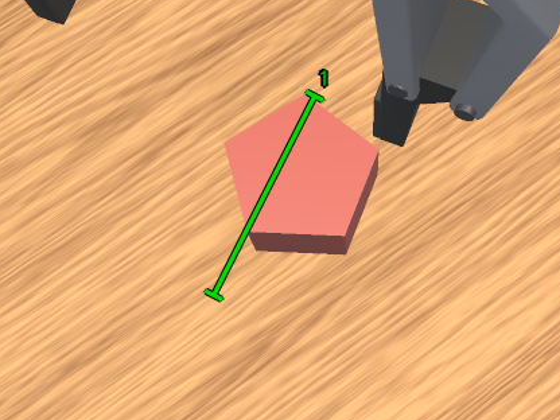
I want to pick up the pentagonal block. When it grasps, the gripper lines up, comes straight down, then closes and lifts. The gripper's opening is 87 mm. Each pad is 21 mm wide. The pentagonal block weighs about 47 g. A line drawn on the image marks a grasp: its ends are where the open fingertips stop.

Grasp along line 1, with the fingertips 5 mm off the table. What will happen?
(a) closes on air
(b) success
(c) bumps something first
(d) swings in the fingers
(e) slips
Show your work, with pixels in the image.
Open fingertips: (213, 295) and (314, 96)
Way in: clear.
The fingers overlap it by 21 mm from their tips.
Width at the pads: 54 mm
Once gripped, the pads press on it head-on.
Weight: about 47 g
Center of mass: (302, 182), 13 mm horizontally from the middle of where it's gripped
The pads can hold that.
Answer: b
